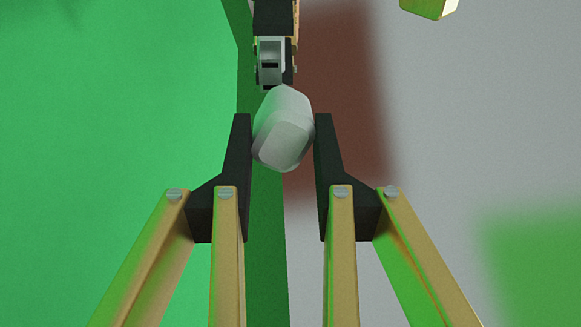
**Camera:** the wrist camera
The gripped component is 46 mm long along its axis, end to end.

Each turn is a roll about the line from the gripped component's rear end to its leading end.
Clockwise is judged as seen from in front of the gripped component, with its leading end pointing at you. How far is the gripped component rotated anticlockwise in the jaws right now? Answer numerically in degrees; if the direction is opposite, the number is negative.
28
